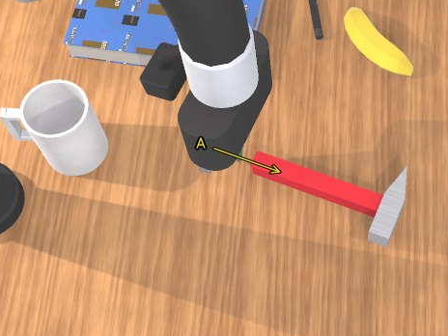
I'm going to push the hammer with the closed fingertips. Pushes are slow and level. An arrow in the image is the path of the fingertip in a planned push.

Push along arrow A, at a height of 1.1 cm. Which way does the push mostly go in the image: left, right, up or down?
right

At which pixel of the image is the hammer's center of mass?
[381, 208]

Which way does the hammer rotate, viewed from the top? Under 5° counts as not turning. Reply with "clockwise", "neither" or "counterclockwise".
neither
